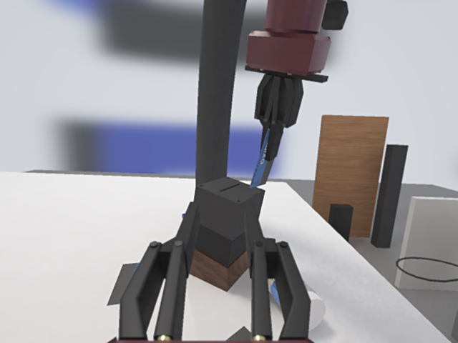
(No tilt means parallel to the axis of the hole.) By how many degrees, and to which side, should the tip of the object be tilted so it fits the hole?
6° to the right
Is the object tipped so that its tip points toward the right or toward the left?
Its tip points toward the left.
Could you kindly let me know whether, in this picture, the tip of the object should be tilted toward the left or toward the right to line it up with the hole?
The tip should be tilted toward the right.
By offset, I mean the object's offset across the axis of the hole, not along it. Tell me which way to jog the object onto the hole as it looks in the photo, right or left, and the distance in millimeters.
Left, 38.9 millimeters
